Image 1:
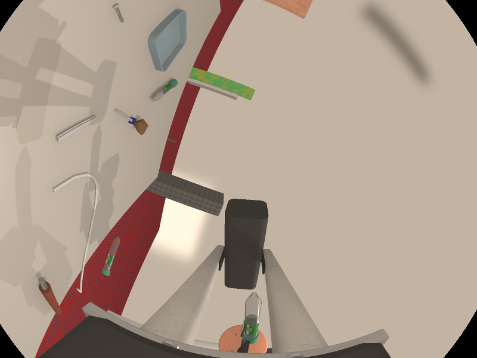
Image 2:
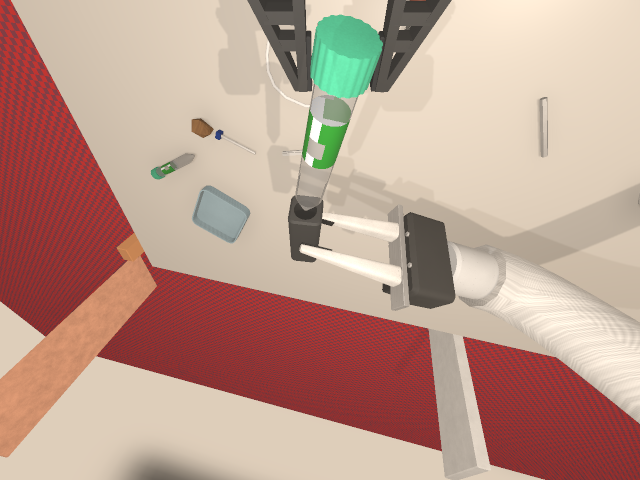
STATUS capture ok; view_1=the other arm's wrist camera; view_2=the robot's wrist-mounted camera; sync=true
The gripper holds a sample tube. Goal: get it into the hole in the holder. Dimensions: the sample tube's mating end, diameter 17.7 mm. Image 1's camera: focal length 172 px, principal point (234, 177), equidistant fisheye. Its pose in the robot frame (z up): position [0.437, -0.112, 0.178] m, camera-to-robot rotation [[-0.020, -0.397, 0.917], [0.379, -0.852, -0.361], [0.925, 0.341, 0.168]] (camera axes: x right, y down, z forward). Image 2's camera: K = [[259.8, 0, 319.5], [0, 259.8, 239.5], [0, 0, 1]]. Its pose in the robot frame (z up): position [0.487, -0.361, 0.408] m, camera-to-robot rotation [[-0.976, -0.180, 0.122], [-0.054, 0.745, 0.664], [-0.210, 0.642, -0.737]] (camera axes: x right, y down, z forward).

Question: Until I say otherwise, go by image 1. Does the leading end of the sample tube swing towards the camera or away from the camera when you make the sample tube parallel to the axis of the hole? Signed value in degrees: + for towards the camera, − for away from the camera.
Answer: 6.6
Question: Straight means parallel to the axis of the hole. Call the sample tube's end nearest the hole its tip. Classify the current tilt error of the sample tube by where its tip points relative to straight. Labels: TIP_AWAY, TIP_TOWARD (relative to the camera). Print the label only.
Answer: TIP_AWAY
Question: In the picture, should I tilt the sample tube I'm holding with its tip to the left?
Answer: No
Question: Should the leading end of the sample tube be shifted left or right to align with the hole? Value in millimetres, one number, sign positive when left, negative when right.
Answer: 13.9
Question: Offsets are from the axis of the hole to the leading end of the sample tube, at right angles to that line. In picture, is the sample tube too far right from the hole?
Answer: Yes
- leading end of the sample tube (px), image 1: (254, 293)
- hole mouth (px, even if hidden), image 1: (242, 278)
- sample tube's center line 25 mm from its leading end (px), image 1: (253, 307)
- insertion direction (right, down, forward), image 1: [0.04, -0.95, -0.31]
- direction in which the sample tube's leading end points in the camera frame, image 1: [-0.02, -0.98, -0.19]
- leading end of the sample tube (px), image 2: (305, 207)
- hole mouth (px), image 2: (305, 209)
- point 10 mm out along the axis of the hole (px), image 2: (305, 202)
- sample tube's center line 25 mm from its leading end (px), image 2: (310, 187)
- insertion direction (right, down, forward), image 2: [-0.07, 0.46, 0.88]
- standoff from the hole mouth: 23.3 mm
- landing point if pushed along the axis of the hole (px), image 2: (305, 224)
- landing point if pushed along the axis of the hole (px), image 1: (256, 280)
